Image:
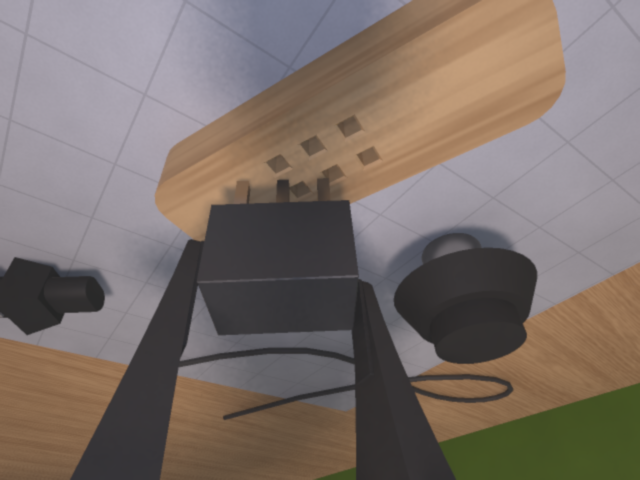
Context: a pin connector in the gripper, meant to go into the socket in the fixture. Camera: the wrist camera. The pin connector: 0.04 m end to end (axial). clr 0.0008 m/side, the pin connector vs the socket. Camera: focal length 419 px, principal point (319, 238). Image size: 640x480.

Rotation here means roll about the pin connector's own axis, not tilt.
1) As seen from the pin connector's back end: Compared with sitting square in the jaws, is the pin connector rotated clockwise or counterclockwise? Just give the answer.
counterclockwise
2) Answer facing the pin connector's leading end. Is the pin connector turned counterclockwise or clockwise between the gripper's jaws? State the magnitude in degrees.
25° clockwise
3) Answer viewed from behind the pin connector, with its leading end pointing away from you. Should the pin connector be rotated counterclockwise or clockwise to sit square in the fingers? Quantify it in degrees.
25° clockwise
